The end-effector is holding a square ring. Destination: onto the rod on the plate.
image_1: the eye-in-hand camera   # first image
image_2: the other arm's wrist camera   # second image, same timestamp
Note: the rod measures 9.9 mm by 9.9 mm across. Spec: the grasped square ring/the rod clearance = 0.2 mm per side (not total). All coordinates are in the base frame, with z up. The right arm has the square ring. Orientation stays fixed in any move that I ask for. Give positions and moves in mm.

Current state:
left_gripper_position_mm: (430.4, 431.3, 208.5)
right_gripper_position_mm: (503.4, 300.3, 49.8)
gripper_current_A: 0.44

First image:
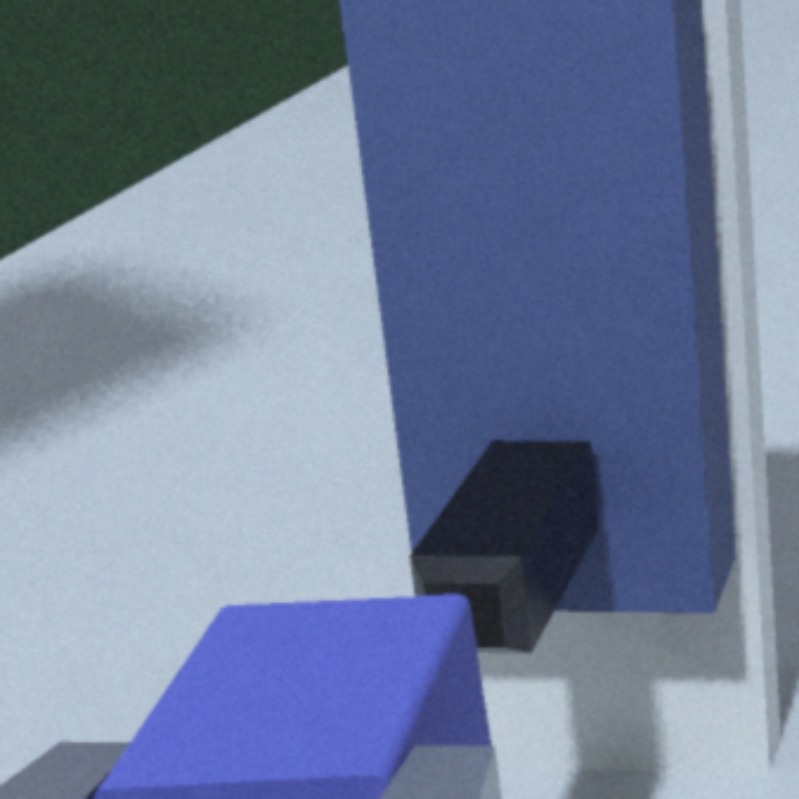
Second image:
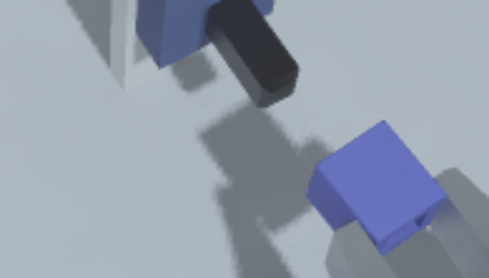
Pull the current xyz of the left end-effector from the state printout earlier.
(430.4, 431.3, 208.5)
